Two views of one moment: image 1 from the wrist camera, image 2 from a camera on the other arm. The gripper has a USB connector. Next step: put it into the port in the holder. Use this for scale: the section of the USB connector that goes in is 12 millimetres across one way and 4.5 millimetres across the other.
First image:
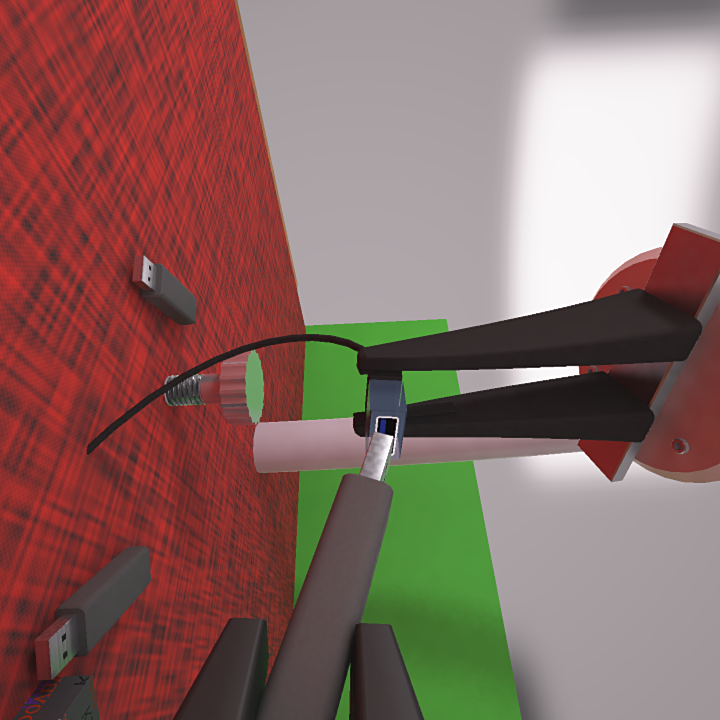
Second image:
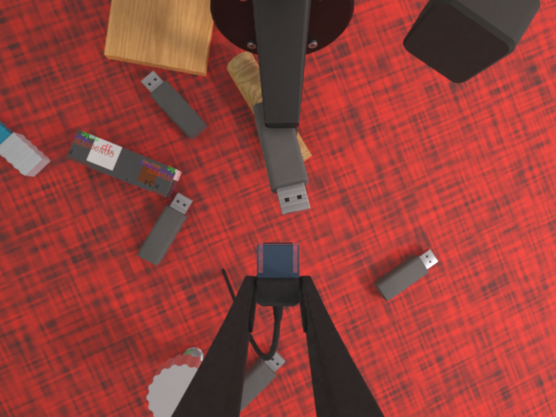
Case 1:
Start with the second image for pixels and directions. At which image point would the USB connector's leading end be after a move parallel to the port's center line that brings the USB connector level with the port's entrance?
[296, 242]

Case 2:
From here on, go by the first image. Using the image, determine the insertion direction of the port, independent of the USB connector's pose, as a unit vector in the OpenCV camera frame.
[0.00, -0.54, 0.84]

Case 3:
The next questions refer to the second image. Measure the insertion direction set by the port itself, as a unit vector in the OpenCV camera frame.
[0.00, 1.00, -0.01]

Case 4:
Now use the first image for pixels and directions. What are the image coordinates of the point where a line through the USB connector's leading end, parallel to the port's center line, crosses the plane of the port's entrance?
[379, 412]

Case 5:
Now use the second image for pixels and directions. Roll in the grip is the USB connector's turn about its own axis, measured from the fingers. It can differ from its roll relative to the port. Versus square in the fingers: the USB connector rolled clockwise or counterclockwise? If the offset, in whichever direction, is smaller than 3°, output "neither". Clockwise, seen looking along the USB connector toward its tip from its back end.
neither

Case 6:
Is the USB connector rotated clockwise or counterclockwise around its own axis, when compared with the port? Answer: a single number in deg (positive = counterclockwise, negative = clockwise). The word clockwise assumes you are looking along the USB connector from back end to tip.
-1

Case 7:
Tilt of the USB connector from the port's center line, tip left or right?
right

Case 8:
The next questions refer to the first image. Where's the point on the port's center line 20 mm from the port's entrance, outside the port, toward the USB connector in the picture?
[389, 499]

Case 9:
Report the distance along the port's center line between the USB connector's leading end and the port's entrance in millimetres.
12.6 mm

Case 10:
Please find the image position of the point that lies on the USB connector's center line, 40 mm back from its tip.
[318, 652]

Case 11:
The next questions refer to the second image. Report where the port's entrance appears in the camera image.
[277, 243]

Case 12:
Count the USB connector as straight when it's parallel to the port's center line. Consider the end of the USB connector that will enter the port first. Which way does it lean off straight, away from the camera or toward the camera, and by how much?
Toward the camera, 16°

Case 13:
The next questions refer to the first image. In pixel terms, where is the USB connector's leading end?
[381, 449]

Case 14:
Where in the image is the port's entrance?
[385, 436]

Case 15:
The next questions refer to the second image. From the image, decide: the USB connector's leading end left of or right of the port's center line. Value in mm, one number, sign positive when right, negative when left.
7.6

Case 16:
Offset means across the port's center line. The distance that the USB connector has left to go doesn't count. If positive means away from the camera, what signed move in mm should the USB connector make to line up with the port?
-2.3 mm

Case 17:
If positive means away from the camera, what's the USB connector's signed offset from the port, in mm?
+2.3 mm

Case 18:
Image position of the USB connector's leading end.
[296, 212]

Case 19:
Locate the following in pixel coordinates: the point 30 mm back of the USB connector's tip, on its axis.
[280, 150]

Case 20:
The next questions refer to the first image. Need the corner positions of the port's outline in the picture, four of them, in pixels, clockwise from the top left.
[378, 417], [397, 418], [392, 454], [374, 453]

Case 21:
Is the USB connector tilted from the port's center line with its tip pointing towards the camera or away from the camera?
towards

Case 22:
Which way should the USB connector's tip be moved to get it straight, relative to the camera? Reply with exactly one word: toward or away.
away

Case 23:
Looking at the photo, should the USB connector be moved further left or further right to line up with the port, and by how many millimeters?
Further right, 1.1 mm

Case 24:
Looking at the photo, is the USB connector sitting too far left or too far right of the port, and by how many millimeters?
Too far left, 1.1 mm
